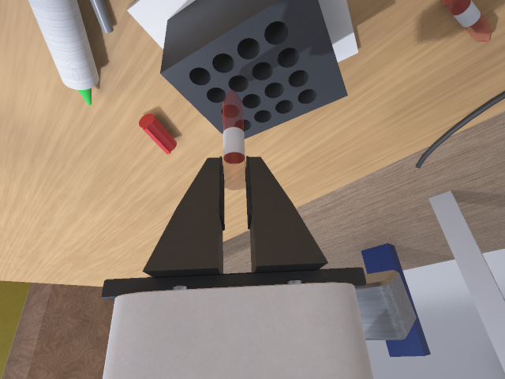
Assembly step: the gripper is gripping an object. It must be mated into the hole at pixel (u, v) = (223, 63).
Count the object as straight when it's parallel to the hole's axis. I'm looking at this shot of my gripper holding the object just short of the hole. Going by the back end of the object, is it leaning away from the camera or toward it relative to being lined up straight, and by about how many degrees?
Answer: Away from the camera, 3°
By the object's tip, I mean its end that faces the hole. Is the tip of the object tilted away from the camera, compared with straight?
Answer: No
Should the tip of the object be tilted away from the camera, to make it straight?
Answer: Yes
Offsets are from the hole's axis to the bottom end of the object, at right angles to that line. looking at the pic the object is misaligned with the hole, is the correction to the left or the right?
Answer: to the left
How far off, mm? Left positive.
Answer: -3.8 mm
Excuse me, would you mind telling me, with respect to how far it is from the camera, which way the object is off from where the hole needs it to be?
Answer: Too far from the camera
